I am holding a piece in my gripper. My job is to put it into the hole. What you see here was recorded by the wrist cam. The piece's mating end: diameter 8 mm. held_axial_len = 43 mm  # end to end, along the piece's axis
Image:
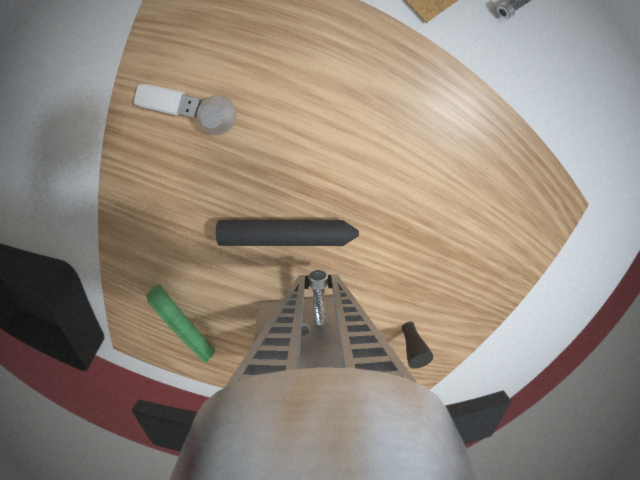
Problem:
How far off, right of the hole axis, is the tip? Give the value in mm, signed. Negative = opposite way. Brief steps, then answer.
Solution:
Tip at [319, 321], hole at [302, 329]
Gap along the axis ≈ 1.4 mm
Pushed straight in, it lands at [319, 322]
Its miss has a component of 17.6 px right
Scale that way ≈ 1.37 px/mm
Offset = 17.6 / 1.37 = 12.8 mm
Answer: 12.8

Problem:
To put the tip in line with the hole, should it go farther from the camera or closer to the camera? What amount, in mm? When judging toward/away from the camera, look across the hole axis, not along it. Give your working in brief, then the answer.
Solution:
Tip at [319, 321], hole at [302, 329]
Gap along the axis ≈ 1.4 mm
Pushed straight in, it lands at [319, 322]
Its miss has a component of 4.2 px farther from the camera
Scale that way ≈ 1.01 px/mm
Offset = 4.2 / 1.01 = 4.2 mm
Answer: Closer, 4.2 mm

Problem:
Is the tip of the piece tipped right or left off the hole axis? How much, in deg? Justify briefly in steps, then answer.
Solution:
Tip at [319, 321]
30 mm back along its center line: [318, 291]
If it were straight, that would be at [315, 291]
The difference has a component of 2.7 px right
At about 1.51 px/mm, that's 2.7 / 1.51 = 1.8 mm
Its rear end leans asin(1.8 / 30) = 3° that way, so its tip points left
Answer: Left, 3 deg
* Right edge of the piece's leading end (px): [324, 321]
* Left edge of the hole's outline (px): [296, 330]
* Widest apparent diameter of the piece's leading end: 10 px
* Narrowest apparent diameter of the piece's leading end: 8 px
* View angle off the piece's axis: 43 deg
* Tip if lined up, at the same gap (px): [302, 328]
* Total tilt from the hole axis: 3 deg
